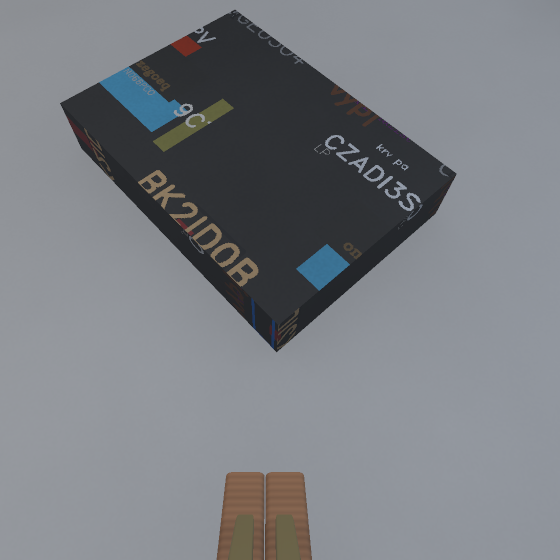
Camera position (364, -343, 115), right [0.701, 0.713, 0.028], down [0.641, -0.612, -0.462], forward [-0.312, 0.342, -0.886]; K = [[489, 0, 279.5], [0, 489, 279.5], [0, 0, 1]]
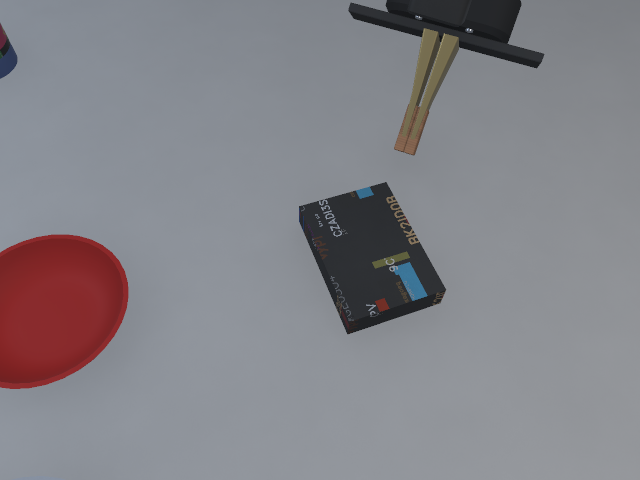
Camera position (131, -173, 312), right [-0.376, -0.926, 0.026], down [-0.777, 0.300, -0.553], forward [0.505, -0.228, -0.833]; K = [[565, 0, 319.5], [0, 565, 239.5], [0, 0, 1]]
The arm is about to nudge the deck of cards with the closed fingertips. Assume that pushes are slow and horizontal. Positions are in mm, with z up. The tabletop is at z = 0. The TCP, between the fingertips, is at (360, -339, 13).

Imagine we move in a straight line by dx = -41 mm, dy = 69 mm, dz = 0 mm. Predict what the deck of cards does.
It slides, and turns counterclockwise by about 25° (seen from above).

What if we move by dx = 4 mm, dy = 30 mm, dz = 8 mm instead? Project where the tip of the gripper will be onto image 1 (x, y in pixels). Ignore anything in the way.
(389, 399)

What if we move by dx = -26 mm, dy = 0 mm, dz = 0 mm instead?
(177, 403)

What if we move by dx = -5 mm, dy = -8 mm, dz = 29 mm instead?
(198, 509)
